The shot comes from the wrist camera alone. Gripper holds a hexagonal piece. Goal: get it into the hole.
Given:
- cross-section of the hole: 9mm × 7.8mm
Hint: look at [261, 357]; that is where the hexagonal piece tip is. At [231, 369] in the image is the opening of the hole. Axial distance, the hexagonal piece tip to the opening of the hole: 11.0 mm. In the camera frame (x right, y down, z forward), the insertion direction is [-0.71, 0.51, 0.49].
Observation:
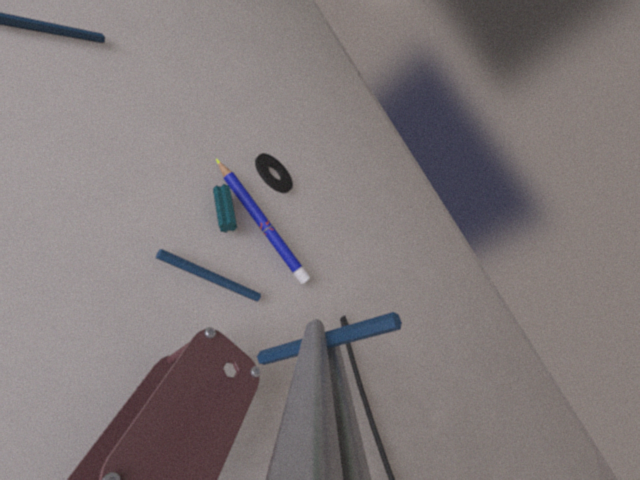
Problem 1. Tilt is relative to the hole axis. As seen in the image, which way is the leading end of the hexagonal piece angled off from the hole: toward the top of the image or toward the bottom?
top

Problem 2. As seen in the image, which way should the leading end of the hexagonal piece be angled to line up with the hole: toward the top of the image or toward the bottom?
bottom

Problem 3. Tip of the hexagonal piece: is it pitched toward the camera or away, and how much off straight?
Away, 1.9°

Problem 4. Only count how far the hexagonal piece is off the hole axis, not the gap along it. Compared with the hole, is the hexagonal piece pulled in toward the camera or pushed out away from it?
Pushed out

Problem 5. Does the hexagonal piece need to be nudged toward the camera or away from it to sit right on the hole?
Toward it
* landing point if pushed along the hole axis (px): [249, 365]
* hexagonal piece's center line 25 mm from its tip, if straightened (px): [293, 340]
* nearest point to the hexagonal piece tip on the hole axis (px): [244, 361]
